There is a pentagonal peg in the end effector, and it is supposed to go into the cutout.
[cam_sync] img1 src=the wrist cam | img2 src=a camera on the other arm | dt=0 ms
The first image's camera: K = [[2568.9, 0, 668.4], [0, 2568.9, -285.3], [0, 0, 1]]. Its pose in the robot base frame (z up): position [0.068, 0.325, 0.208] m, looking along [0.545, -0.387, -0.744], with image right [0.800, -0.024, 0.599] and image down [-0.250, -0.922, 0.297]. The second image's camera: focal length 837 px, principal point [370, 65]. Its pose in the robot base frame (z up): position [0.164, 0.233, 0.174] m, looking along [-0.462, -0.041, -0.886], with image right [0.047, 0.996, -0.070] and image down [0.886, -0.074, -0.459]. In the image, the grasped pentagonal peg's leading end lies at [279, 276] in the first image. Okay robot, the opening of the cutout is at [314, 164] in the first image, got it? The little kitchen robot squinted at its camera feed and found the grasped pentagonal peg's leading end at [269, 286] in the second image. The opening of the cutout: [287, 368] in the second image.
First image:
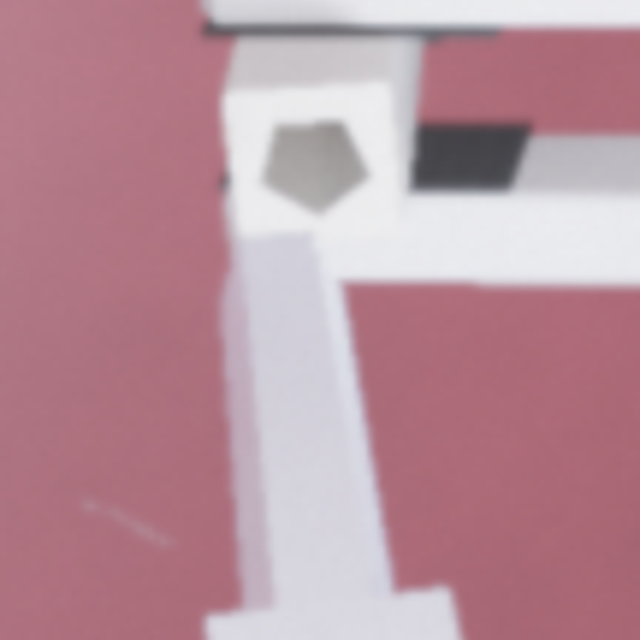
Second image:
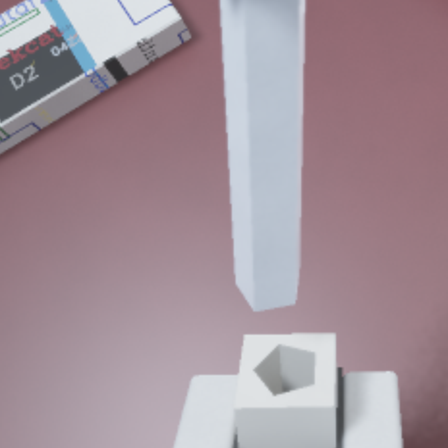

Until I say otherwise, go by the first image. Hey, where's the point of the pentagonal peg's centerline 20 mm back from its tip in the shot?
[296, 408]
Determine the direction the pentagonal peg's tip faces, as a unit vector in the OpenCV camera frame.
[-0.20, -0.24, 0.95]
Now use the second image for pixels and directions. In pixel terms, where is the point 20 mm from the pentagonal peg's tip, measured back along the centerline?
[268, 182]
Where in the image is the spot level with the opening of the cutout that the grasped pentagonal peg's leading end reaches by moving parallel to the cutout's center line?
[275, 360]
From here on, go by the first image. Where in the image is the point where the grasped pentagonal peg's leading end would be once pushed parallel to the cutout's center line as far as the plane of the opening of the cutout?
[296, 185]
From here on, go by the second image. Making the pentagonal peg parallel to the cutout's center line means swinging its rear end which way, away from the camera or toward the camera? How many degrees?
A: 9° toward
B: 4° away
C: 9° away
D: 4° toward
C
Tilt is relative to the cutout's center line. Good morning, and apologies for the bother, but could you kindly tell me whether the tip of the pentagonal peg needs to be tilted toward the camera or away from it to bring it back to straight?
Toward
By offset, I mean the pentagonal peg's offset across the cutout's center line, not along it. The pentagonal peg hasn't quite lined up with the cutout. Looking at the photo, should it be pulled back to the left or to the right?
It should be pulled back to the right.
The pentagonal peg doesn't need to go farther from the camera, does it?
No, it doesn't.
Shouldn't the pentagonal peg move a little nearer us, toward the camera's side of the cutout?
Yes
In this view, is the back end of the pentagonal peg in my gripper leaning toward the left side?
No
